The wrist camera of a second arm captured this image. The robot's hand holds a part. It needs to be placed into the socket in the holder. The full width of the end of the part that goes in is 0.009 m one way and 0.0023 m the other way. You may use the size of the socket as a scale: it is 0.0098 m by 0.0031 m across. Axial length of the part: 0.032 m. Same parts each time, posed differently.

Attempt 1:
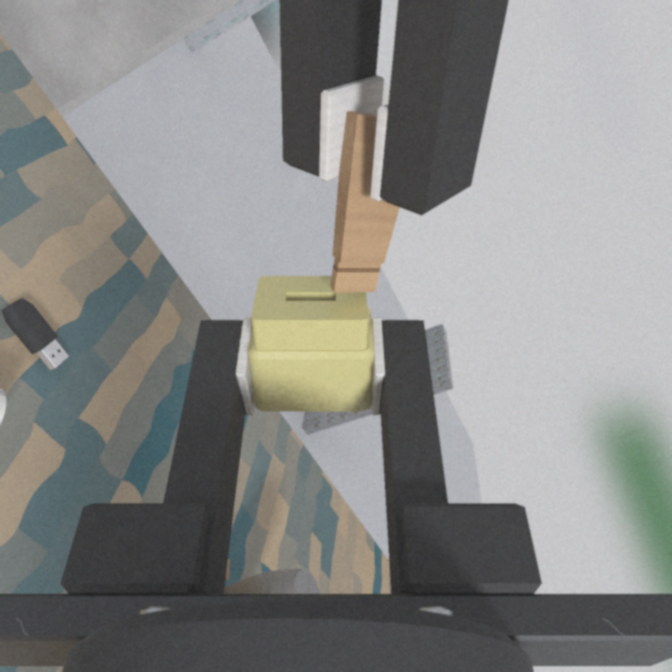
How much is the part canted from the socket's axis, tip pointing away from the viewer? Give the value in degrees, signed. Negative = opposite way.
-12
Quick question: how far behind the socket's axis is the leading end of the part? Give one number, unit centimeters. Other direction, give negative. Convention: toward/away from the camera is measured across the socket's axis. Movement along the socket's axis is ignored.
+0.03
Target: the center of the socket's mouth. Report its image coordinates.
(310, 296)
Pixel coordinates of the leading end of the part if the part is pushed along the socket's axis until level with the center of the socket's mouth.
(352, 295)
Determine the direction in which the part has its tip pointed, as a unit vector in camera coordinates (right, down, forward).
[-0.15, 0.89, 0.44]

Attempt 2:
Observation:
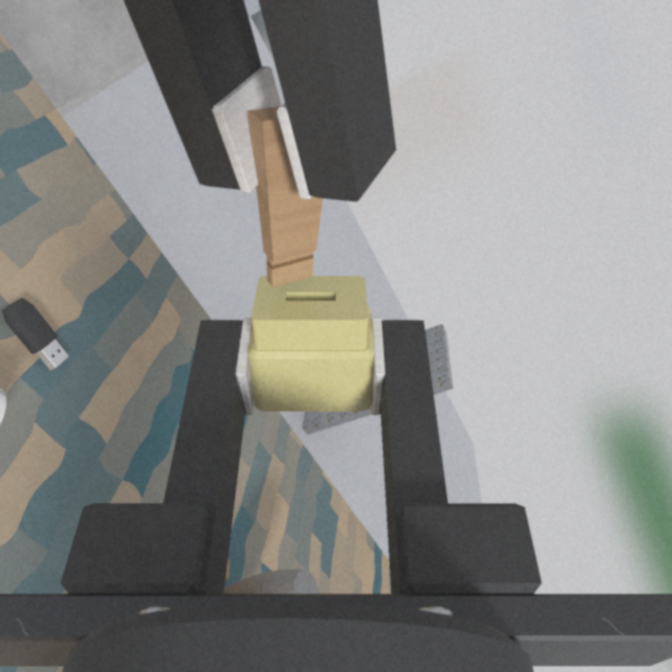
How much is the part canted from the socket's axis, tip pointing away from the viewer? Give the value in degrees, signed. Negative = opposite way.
+1
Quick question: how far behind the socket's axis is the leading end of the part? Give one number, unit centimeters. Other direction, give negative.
+0.24
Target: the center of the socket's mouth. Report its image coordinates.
(310, 296)
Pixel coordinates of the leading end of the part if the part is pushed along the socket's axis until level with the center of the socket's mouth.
(291, 290)
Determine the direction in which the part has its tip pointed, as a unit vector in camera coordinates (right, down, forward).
[-0.05, 0.78, 0.63]

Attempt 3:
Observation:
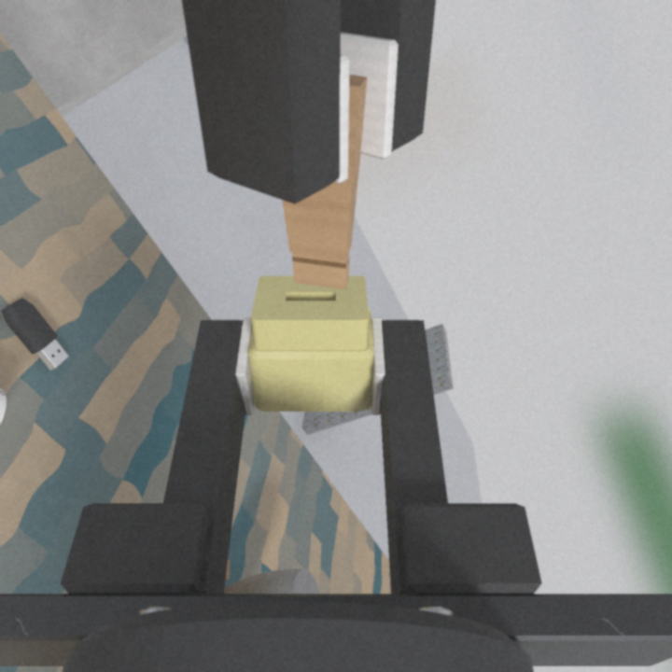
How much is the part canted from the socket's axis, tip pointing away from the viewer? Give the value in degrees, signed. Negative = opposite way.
0
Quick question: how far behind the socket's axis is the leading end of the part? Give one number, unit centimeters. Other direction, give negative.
-1.18
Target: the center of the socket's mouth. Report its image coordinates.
(310, 296)
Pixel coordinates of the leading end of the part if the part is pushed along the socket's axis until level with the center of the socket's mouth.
(322, 333)
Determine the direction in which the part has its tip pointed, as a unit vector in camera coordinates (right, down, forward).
[0.00, 0.78, 0.62]

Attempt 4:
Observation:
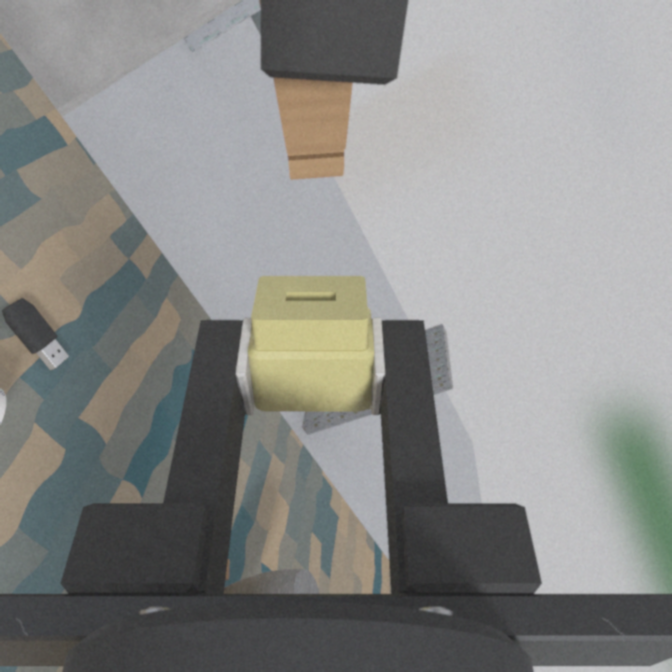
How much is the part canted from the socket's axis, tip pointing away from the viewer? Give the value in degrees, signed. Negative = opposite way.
+20
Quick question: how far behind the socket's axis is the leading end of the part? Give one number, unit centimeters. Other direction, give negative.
-0.07
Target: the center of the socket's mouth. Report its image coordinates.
(310, 296)
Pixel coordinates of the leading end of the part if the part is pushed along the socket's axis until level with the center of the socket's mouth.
(319, 298)
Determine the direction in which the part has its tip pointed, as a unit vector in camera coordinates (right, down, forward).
[0.00, 0.52, 0.86]

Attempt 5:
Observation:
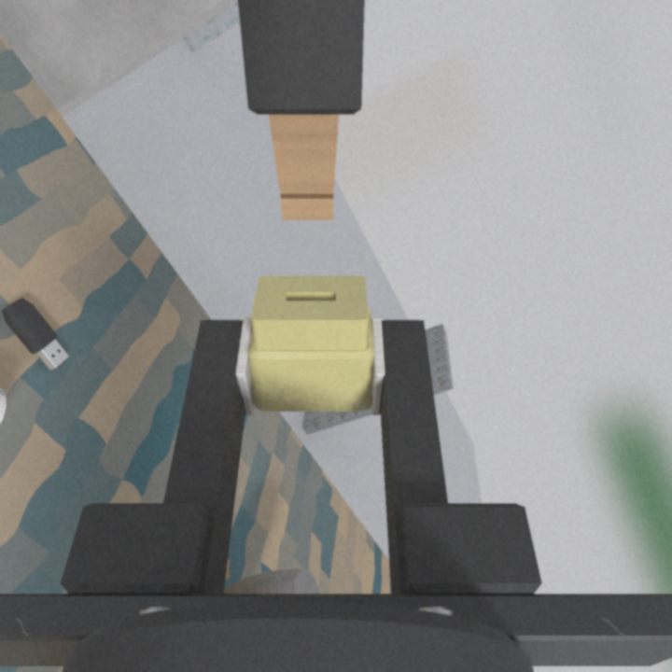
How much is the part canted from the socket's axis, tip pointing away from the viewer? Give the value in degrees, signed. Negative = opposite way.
0
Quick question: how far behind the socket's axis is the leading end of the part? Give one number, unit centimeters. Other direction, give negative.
0.00
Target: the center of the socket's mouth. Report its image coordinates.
(310, 296)
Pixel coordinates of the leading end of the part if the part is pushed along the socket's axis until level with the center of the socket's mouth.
(310, 296)
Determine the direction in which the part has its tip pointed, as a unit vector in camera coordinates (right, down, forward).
[0.00, 0.78, 0.62]

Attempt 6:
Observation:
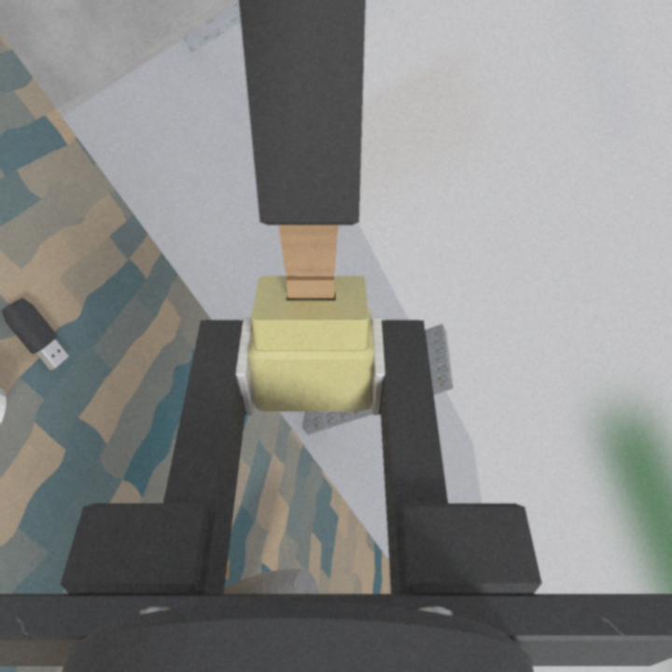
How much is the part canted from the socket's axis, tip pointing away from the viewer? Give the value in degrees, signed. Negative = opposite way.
0
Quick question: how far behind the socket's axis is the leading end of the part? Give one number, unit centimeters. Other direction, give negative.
0.00
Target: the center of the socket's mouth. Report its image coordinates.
(310, 296)
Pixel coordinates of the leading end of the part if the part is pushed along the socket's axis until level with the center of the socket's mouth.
(311, 296)
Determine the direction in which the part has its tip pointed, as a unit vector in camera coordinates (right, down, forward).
[0.00, 0.78, 0.63]

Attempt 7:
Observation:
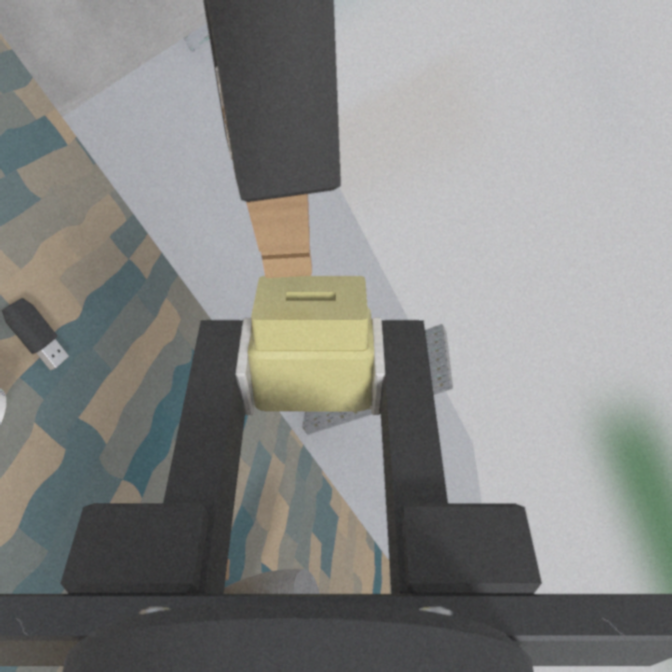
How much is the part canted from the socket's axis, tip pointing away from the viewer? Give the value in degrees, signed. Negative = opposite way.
-1
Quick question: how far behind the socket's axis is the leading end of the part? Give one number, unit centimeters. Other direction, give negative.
+0.14
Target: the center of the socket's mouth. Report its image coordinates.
(310, 296)
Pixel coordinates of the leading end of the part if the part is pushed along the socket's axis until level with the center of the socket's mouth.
(290, 293)
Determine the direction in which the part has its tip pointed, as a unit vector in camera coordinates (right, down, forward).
[0.07, 0.79, 0.62]

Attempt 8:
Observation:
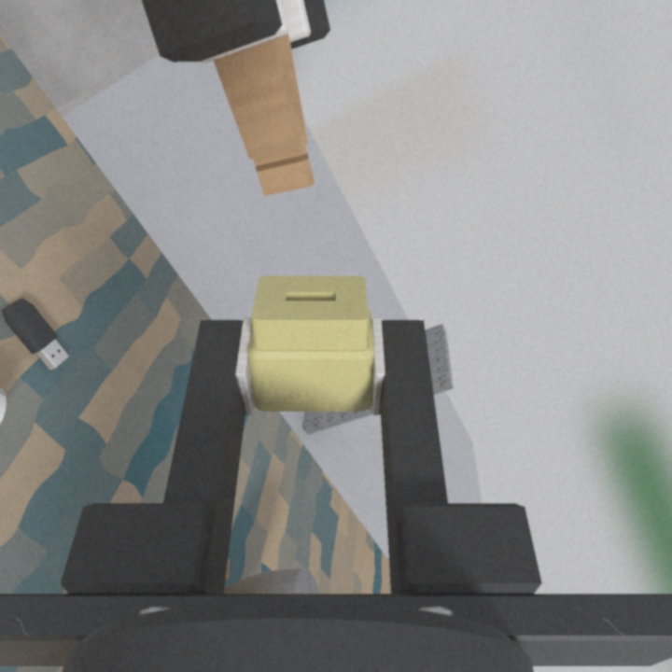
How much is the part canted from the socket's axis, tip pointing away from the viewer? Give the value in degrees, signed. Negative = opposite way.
-18
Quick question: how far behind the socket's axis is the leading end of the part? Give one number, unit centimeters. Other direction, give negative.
-0.21
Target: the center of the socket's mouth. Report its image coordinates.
(310, 296)
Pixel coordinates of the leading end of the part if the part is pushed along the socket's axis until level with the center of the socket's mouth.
(295, 303)
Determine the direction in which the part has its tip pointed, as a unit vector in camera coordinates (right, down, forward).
[0.24, 0.90, 0.36]
